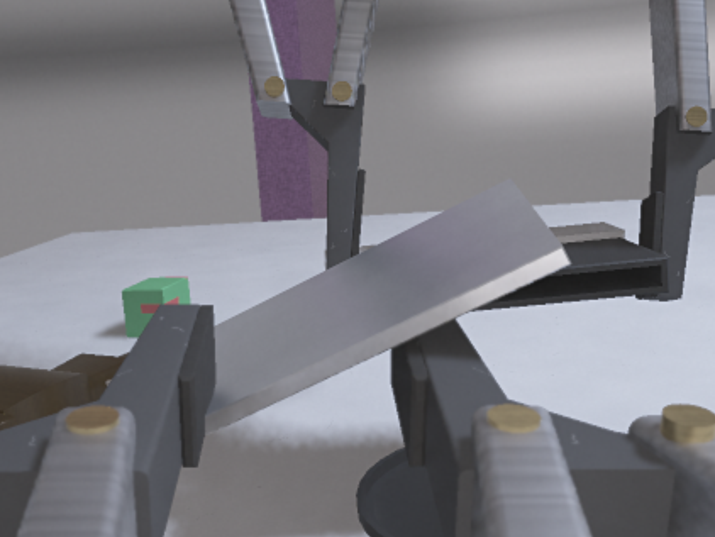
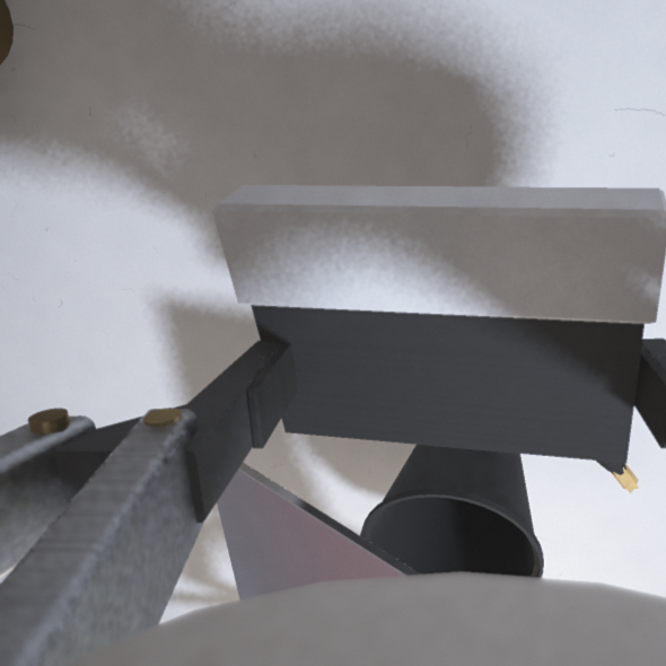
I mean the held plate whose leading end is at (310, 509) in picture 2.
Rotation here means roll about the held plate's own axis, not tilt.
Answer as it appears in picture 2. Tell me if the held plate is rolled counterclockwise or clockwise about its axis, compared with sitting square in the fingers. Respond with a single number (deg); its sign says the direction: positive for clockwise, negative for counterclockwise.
28
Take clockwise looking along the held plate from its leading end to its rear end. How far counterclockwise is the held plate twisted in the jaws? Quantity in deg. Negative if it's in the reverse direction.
-28
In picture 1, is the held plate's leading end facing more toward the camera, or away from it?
away
